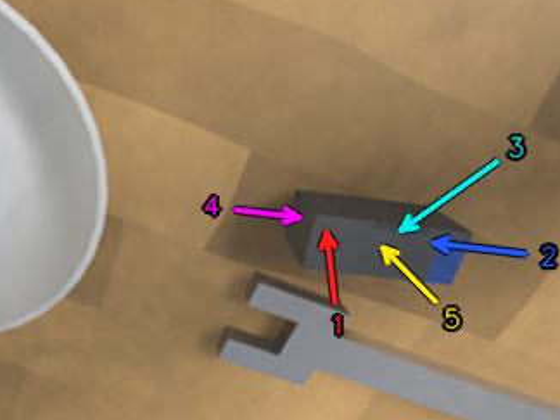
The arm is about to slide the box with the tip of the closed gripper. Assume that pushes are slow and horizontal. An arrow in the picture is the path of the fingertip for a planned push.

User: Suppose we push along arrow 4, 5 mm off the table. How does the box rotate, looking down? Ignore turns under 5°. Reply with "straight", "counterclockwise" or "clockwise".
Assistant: straight
